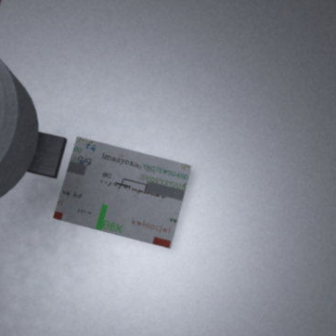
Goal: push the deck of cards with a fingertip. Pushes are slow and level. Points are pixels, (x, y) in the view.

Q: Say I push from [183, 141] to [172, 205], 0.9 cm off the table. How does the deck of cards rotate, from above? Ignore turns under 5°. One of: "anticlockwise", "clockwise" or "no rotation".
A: clockwise
